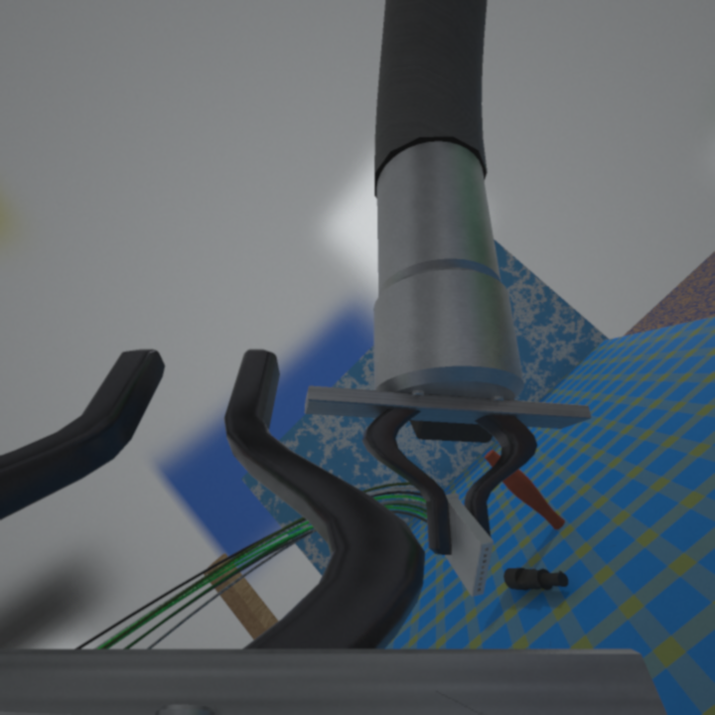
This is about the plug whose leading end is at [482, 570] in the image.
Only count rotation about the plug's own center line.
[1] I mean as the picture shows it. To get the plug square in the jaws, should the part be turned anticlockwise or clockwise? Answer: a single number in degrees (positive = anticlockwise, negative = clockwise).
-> -5
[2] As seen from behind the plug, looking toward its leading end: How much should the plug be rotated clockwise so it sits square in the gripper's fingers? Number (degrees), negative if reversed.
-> -5
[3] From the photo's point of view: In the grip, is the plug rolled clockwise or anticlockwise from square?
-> Anticlockwise
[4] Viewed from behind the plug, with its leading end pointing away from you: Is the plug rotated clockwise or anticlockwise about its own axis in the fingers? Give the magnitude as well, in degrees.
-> 5° clockwise
